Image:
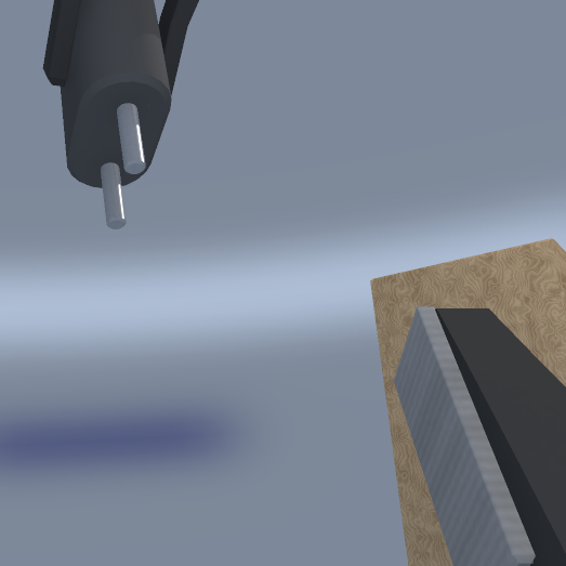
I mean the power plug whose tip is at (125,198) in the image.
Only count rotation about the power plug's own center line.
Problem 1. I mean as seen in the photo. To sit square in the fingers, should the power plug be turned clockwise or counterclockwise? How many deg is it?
Clockwise, 5.7°
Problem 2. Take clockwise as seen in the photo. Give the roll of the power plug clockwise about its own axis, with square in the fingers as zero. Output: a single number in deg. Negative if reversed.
-5.7
